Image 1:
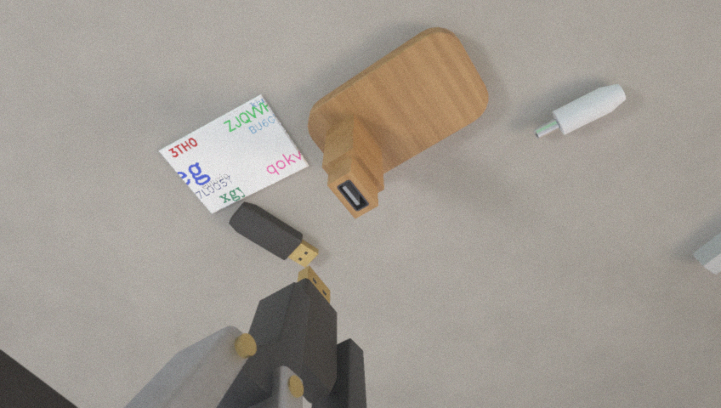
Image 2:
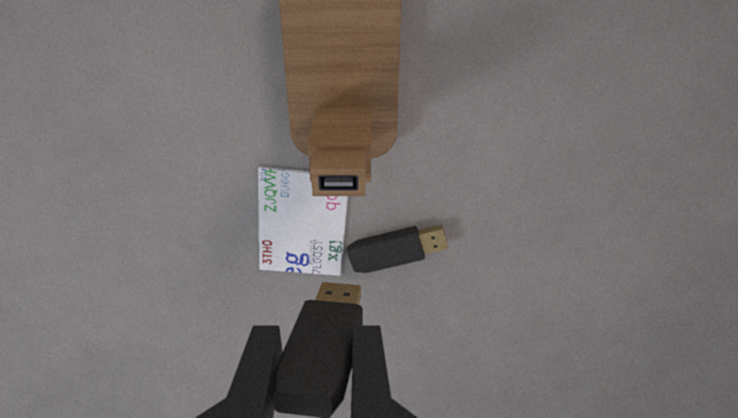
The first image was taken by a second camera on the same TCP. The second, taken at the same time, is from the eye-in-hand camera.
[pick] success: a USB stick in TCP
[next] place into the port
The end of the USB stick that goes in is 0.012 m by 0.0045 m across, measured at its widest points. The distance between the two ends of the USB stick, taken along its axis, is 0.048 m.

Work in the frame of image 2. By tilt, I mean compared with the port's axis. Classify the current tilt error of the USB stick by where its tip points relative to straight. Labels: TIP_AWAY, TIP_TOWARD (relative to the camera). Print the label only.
TIP_AWAY
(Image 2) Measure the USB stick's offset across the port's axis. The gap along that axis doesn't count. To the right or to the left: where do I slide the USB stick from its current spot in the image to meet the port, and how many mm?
To the left, 3.6 mm
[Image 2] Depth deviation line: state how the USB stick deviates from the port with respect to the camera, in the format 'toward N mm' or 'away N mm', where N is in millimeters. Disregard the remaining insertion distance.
away 16.0 mm
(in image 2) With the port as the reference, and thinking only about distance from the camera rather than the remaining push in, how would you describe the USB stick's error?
Further from the camera than the target
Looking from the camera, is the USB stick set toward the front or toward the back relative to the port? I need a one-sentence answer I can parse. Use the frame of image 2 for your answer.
It is set toward the back.
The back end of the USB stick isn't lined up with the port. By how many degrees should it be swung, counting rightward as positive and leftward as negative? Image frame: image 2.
+9°
